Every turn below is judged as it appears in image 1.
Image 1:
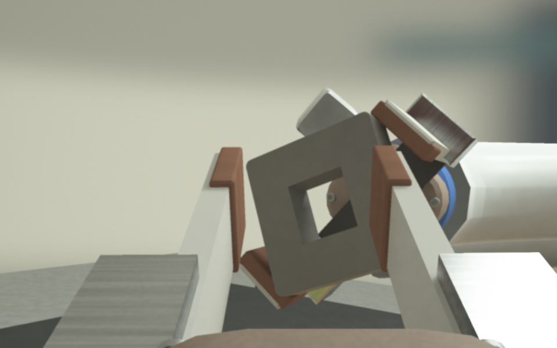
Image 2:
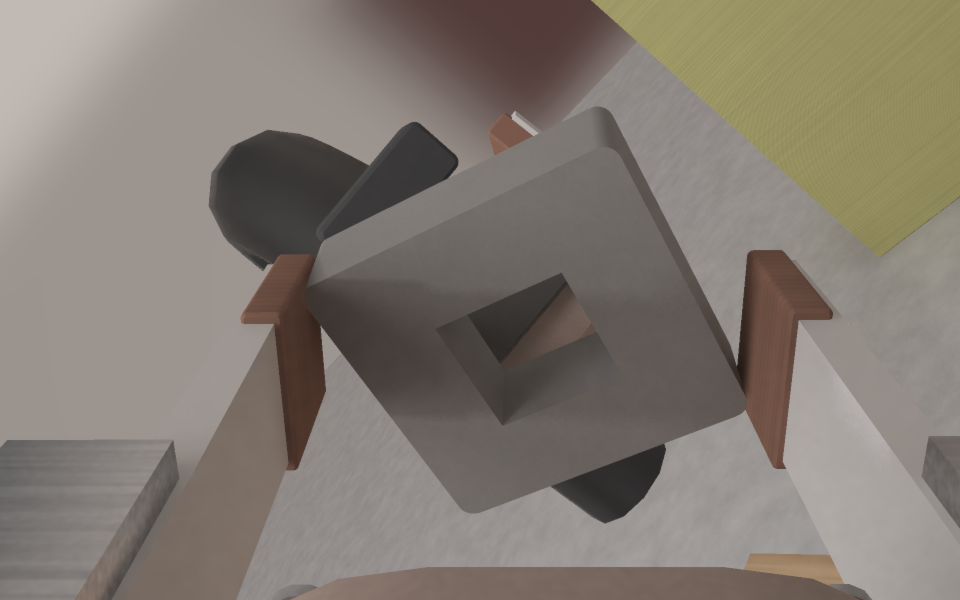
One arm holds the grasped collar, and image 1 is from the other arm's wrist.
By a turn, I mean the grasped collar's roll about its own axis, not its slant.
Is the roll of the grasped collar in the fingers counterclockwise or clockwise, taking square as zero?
Clockwise
